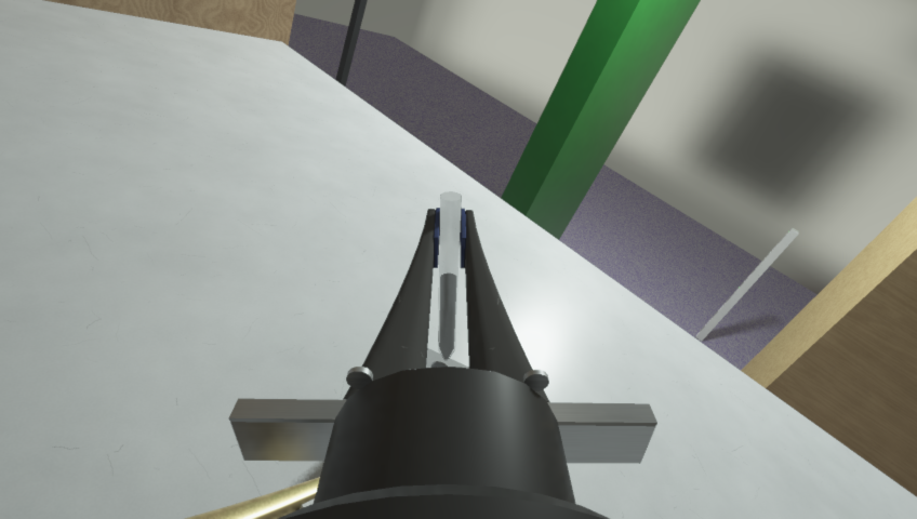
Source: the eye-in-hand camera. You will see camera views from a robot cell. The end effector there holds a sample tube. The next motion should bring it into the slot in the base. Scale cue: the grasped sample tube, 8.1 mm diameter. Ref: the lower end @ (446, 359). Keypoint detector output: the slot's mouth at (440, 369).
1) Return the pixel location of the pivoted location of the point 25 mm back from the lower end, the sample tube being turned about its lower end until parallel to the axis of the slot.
(466, 321)
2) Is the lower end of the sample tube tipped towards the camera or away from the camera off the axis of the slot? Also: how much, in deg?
7° away
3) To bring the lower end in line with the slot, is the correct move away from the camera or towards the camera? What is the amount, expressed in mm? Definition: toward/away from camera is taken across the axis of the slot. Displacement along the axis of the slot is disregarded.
1 mm away
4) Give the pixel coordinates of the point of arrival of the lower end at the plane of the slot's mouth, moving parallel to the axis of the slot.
(440, 370)
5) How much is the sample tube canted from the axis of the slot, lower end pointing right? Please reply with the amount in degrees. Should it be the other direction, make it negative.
18
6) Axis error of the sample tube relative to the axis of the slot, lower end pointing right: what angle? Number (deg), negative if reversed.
18
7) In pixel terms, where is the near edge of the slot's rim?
(437, 376)
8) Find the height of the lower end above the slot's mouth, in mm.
8
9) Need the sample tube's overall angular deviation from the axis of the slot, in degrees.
20
